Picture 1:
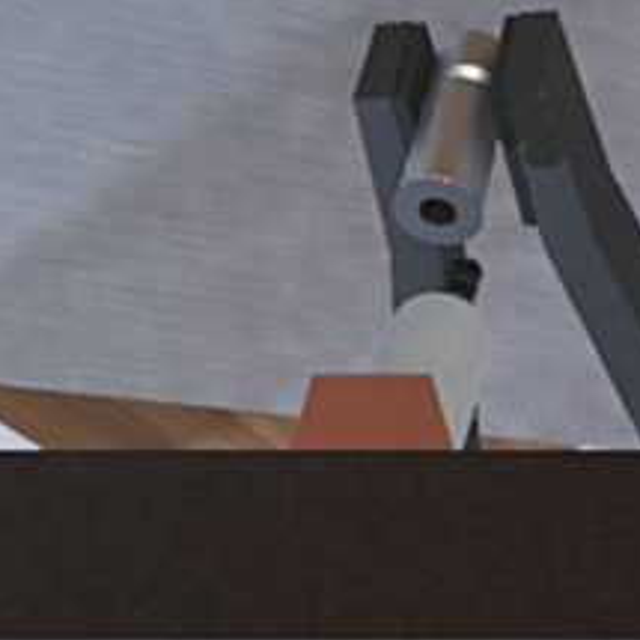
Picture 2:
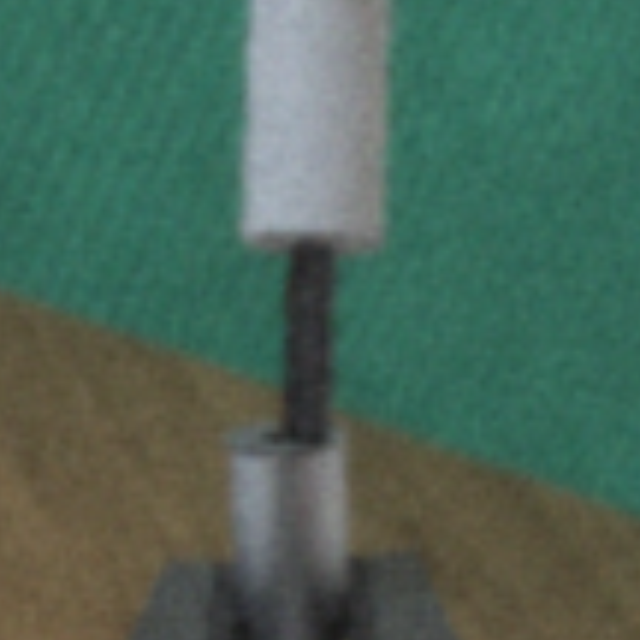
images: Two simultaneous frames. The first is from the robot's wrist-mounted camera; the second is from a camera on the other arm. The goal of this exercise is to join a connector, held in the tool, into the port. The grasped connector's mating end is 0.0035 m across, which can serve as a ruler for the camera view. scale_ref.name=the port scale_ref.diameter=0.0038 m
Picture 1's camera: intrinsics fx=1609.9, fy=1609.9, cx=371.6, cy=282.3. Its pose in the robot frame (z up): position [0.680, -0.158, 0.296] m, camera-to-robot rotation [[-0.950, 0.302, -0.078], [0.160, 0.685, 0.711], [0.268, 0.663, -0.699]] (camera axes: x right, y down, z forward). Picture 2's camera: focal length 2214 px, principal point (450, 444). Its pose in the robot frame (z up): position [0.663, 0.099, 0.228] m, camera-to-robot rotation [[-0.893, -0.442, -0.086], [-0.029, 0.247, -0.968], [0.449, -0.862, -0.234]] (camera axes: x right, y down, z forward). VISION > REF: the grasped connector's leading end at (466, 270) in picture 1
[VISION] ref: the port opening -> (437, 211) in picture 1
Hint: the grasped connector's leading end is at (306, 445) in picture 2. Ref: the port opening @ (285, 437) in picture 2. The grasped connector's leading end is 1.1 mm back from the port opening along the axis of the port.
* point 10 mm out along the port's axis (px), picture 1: (417, 288)
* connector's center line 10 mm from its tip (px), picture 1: (448, 318)
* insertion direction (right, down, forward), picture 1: [0.21, -0.73, 0.65]
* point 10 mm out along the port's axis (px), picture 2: (279, 299)
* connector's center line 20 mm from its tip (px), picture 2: (315, 157)
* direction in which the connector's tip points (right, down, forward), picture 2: [-0.02, 1.00, -0.10]
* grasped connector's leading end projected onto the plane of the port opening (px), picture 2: (306, 460)
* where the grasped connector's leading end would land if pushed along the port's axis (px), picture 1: (468, 262)

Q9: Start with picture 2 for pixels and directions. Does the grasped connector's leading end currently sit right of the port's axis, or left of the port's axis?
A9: right

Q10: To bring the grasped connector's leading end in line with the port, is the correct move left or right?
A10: left

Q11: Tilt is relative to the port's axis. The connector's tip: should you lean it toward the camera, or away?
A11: away

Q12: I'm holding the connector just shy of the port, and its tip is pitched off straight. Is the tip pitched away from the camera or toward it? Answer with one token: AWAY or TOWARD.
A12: TOWARD

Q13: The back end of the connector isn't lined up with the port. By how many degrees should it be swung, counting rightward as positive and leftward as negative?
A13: -4°

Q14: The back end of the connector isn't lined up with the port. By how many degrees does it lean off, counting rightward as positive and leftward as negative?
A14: +4°

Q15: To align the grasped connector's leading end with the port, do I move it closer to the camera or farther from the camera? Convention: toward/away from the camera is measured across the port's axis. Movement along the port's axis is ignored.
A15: farther

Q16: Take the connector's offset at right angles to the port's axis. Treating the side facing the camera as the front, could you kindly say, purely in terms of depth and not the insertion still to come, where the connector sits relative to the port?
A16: In front of it

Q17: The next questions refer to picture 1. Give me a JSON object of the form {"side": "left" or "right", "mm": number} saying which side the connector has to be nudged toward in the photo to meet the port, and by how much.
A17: {"side": "left", "mm": 4.0}

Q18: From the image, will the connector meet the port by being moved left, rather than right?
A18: Yes
